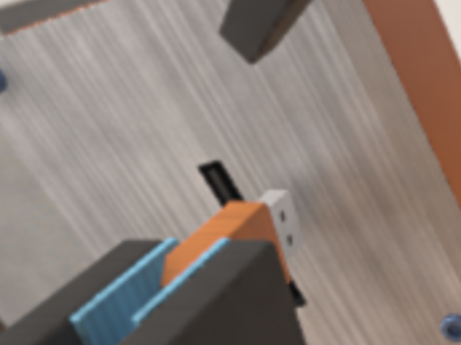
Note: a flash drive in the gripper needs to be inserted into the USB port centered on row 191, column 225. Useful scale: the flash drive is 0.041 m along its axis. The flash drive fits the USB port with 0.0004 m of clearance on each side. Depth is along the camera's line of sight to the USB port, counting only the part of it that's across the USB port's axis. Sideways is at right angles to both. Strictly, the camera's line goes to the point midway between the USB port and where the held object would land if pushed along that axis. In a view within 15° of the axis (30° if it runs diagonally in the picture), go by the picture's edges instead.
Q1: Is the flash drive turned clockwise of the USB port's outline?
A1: Yes.
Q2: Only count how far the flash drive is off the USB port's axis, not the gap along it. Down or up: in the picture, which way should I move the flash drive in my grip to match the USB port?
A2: up
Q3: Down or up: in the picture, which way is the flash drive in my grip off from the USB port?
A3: down
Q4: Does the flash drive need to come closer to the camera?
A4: No.
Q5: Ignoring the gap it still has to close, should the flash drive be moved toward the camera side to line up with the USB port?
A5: No
